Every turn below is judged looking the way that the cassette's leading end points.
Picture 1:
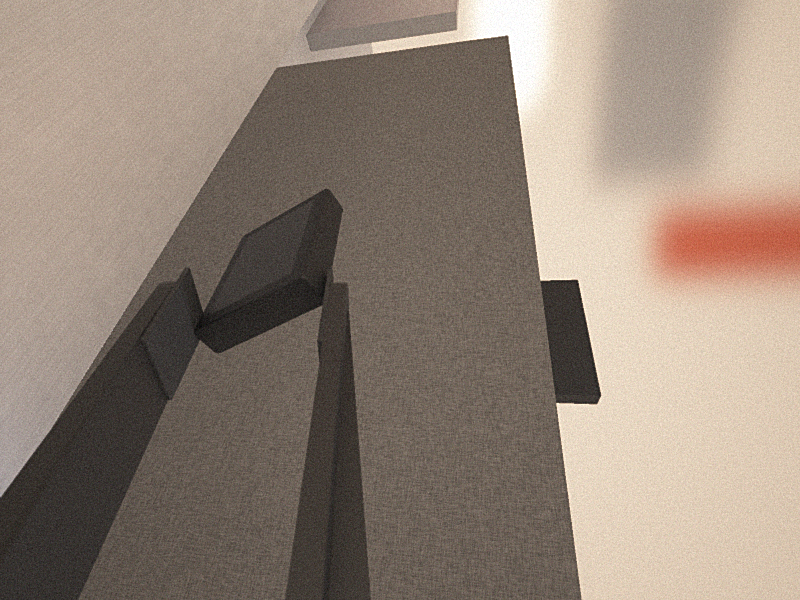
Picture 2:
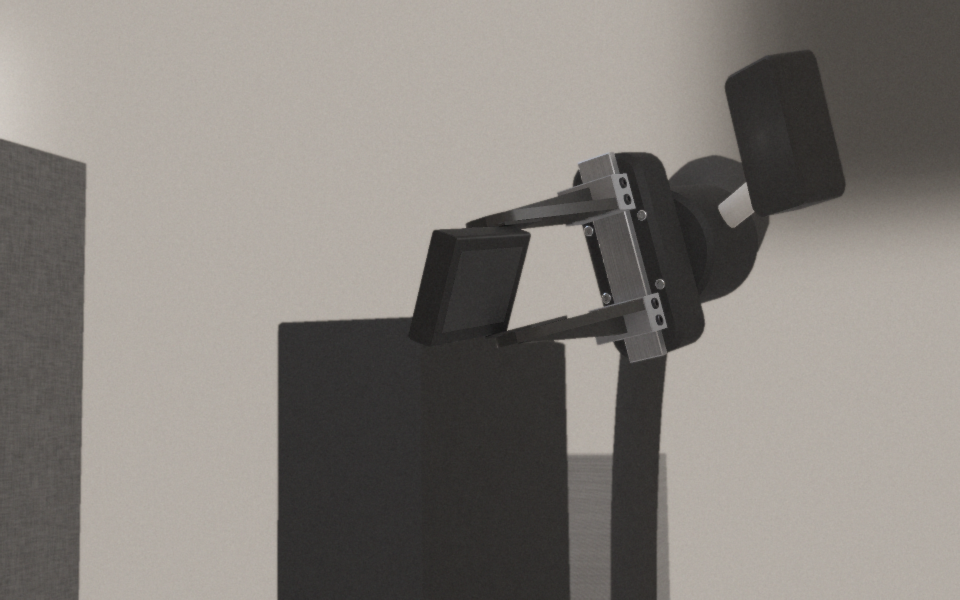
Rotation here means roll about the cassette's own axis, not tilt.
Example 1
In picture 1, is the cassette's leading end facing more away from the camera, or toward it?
Away
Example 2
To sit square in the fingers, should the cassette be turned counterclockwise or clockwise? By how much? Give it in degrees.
32° clockwise
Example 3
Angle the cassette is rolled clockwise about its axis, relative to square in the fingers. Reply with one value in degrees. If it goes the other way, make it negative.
-32
